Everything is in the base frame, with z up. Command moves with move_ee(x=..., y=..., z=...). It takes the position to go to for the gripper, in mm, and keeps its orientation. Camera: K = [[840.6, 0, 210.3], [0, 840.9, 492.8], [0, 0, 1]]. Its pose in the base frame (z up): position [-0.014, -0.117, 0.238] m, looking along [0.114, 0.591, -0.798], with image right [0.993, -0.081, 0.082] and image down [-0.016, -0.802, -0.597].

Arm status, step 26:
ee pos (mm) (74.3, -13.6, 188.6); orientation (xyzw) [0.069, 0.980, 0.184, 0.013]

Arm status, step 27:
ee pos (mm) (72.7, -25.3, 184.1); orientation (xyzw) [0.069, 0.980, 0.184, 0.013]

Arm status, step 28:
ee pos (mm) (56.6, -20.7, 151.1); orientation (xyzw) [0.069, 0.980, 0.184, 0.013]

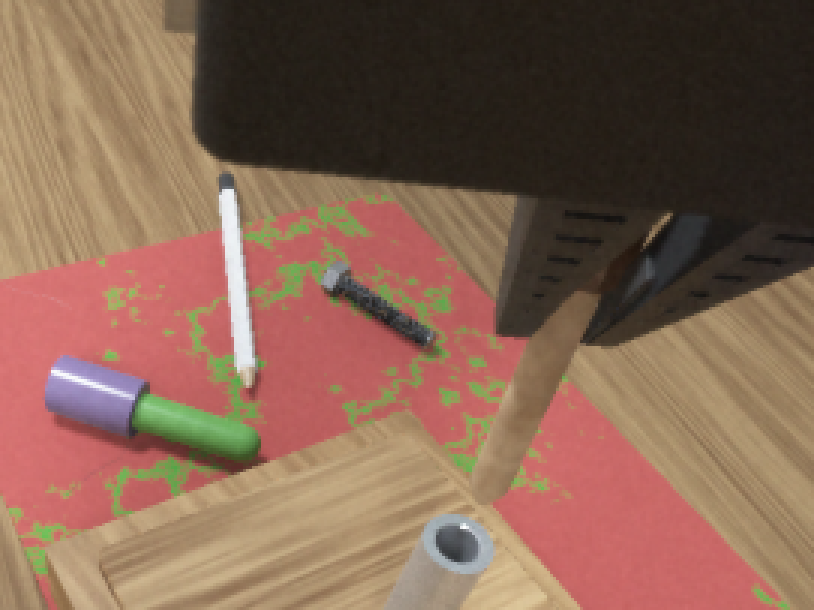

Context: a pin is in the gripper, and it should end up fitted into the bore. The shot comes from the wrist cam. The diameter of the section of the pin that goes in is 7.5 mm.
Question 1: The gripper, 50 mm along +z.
move_ee(x=56.6, y=-20.7, z=201.1)
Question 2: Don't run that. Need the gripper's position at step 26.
(74.3, -13.6, 188.6)
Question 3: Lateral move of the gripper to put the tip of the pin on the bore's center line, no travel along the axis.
move_ee(x=56.8, y=-20.8, z=151.1)
